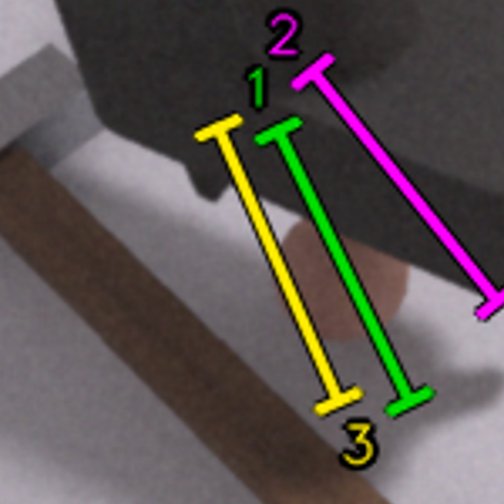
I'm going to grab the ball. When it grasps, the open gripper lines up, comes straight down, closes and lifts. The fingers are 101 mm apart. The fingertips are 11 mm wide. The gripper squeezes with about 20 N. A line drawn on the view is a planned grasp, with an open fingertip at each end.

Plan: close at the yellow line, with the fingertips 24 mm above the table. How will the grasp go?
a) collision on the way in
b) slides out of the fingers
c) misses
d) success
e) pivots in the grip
b
